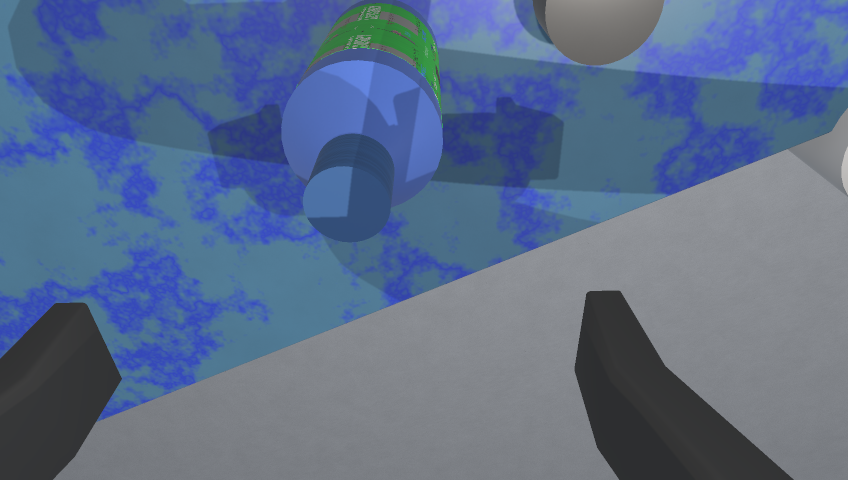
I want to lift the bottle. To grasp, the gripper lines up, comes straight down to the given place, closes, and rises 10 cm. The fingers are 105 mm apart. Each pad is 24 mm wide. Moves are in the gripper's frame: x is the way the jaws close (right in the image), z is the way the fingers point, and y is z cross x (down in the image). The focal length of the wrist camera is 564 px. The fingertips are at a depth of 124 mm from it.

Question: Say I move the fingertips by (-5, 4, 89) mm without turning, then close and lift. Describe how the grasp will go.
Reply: It's held firmly, and lifts cleanly.

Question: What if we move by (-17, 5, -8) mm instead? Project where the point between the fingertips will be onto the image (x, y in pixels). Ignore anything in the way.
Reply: (256, 384)

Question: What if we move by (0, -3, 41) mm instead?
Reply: (358, 229)
